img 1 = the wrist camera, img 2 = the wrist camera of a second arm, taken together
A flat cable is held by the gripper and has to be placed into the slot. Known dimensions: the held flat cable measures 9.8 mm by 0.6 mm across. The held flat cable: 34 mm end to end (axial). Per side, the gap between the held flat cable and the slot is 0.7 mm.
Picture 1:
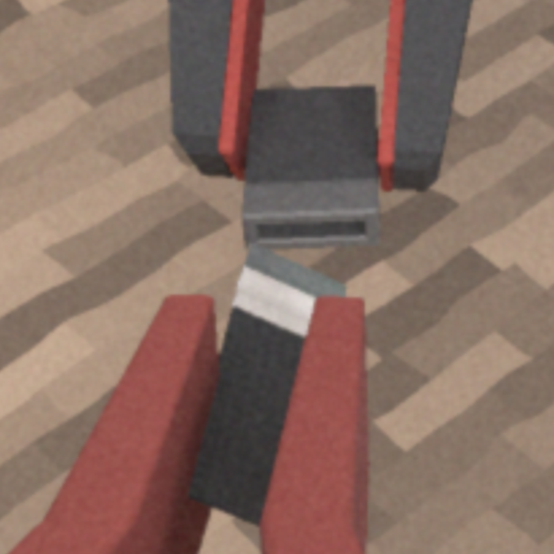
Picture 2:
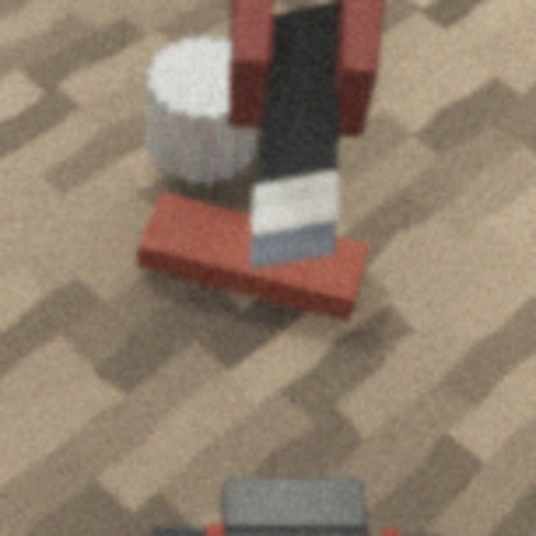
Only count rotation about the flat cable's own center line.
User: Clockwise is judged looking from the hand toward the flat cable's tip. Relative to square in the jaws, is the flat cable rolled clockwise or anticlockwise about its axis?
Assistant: Clockwise
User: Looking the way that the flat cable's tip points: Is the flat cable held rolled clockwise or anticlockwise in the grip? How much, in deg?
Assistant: Clockwise, 29 degrees
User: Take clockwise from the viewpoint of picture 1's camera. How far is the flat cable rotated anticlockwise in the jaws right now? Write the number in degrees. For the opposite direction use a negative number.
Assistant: -29
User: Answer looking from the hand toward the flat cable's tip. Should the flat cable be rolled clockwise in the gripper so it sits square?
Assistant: No
